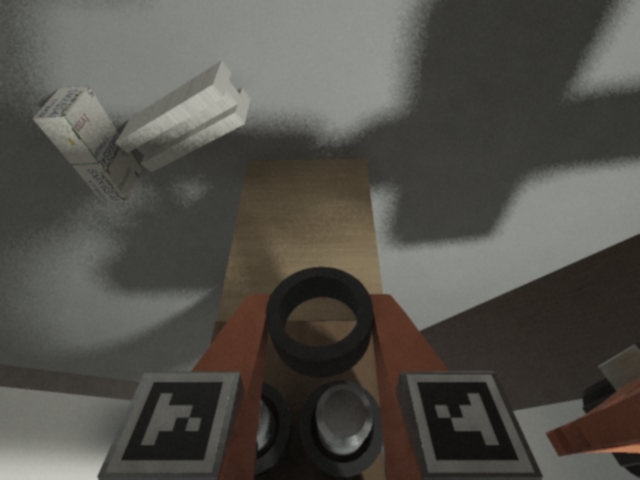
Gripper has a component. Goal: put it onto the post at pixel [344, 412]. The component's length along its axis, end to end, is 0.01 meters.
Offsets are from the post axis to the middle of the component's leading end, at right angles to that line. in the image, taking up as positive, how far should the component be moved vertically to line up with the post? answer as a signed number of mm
-19 mm
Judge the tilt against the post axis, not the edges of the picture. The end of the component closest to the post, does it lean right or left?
It leans right.
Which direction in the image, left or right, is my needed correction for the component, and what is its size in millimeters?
Right, 6 mm
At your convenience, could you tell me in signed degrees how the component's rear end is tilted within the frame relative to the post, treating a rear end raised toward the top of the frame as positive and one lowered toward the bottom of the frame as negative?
+6.7°
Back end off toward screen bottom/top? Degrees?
Toward screen top, 6.7°
